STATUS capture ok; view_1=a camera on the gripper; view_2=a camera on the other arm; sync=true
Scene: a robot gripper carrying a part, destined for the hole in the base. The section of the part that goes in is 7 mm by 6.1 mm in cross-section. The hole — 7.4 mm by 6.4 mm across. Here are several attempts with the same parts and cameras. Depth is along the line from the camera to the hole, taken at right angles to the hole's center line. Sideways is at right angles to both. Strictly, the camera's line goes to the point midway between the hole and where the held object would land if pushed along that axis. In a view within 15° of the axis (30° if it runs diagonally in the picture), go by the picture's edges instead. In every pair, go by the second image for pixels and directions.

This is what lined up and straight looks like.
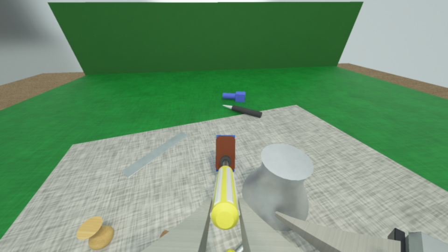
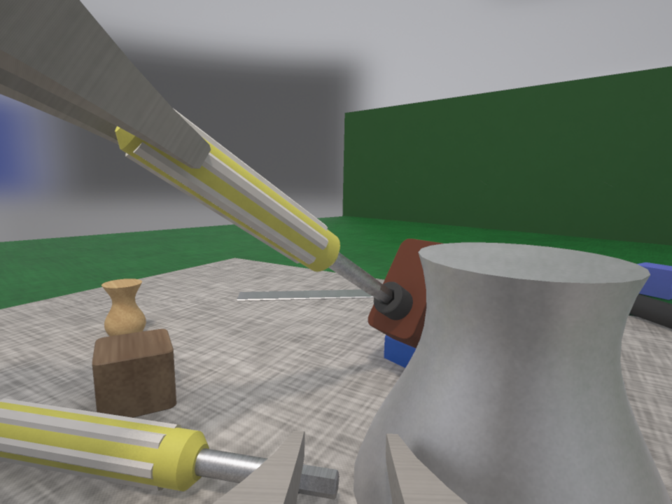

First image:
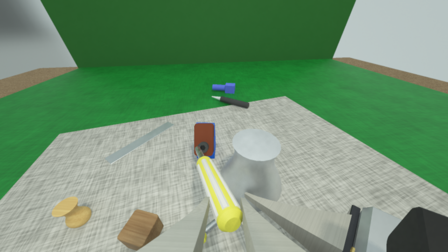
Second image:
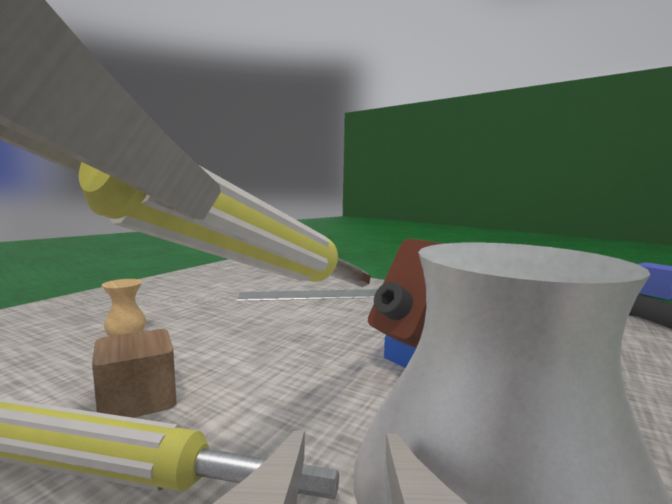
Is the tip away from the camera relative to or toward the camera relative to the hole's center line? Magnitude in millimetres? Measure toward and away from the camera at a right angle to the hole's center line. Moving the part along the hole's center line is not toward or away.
5.0 mm away
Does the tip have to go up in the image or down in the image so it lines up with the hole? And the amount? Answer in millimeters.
0.5 mm down
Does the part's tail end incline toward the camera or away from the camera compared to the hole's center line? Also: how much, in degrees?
22 deg toward
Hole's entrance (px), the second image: (387, 296)
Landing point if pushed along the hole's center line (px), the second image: (380, 291)

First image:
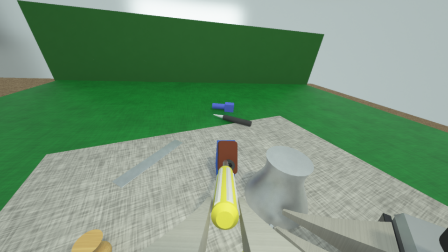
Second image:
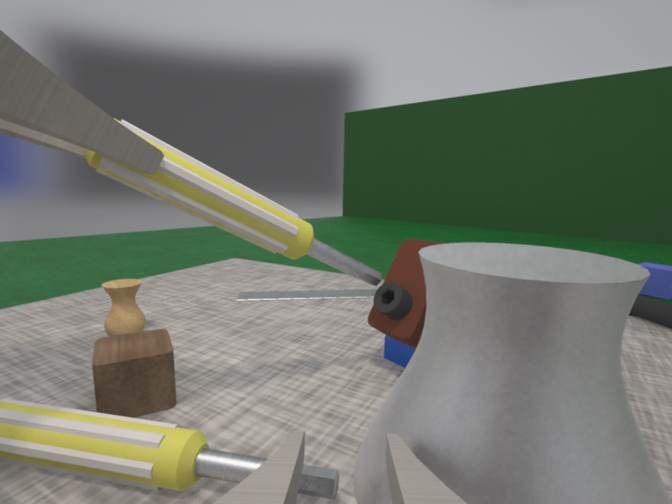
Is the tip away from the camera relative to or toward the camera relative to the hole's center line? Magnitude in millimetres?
7.2 mm away
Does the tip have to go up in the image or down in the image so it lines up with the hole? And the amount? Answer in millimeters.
3.6 mm down
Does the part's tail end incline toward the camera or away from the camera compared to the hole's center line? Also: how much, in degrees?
7 deg away
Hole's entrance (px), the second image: (387, 296)
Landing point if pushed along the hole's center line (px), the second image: (381, 283)
